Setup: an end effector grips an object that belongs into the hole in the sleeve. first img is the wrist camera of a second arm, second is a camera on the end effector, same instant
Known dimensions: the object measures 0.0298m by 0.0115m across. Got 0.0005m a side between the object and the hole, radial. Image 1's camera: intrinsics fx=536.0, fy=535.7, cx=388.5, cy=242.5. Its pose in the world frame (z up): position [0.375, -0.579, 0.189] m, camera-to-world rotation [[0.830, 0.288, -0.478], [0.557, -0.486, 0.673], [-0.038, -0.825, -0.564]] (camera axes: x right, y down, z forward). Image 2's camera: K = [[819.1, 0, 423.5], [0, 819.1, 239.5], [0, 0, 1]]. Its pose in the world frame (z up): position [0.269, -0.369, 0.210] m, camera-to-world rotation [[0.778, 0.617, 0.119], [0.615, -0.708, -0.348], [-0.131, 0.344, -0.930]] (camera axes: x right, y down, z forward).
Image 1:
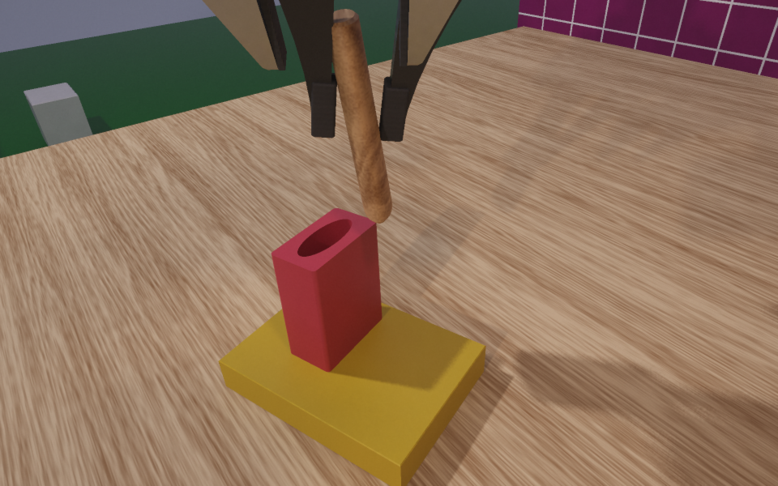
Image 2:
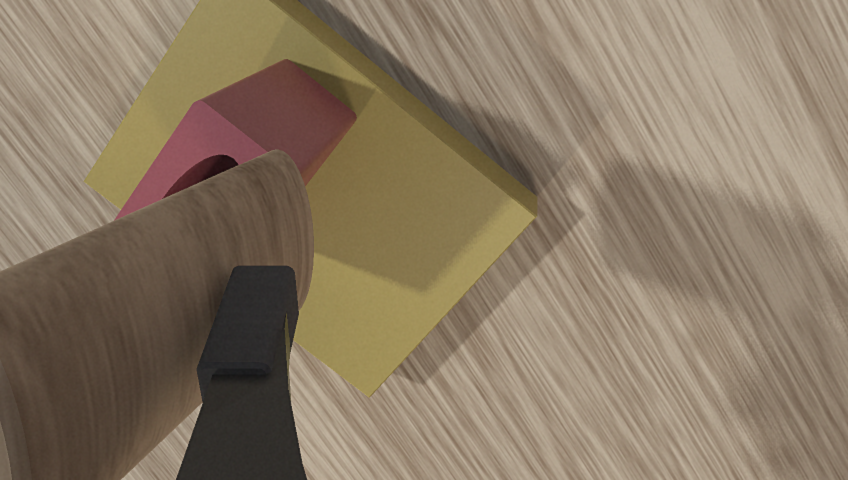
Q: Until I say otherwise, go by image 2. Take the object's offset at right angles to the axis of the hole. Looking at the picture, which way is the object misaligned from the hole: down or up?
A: Up
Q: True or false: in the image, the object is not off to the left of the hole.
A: True
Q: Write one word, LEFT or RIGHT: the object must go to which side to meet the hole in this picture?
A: LEFT
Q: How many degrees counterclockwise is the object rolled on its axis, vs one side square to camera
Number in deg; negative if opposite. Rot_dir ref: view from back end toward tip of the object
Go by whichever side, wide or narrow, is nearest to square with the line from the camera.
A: -36
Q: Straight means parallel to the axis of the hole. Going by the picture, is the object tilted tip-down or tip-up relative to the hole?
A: tip-down
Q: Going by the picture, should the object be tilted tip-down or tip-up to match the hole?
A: tip-up
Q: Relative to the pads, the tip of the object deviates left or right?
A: Right
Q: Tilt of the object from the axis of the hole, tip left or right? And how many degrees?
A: 7° right
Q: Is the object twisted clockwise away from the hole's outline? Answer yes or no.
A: No
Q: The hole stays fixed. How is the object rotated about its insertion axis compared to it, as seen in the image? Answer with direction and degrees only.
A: counterclockwise 39 degrees
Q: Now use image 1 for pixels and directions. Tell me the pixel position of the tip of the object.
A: (378, 206)
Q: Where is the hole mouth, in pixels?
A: (325, 236)
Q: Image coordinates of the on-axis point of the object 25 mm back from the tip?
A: (366, 147)
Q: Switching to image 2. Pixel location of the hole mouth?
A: (189, 218)
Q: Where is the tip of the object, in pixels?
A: (284, 233)
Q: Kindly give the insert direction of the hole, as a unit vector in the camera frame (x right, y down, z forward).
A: [0.13, -0.34, 0.93]
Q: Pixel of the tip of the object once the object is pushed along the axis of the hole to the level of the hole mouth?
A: (302, 213)
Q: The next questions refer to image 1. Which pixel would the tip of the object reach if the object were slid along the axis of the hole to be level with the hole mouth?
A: (379, 230)
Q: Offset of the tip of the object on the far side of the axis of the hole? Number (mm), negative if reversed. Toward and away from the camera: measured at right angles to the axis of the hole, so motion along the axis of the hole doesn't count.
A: 1.4
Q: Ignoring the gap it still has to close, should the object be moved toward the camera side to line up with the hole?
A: Yes
